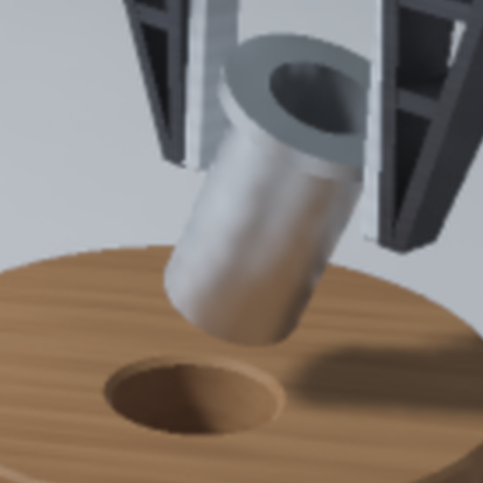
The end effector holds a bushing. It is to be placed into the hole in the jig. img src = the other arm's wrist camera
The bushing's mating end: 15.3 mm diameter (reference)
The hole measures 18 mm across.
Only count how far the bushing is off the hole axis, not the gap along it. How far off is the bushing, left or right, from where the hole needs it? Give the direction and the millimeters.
4 mm right
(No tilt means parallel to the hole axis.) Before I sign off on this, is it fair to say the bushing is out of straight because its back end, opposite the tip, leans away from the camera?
No
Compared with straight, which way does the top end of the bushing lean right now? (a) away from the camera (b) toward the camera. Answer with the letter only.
b
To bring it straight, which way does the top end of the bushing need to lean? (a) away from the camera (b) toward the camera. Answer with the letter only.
a
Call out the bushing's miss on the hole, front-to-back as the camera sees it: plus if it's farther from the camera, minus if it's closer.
+3 mm
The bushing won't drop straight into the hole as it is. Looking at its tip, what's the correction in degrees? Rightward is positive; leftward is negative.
+17°
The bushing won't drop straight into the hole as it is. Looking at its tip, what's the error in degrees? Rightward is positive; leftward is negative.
-17°
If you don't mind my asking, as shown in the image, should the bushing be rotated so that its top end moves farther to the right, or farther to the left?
Its top end should move 17° farther to the left.
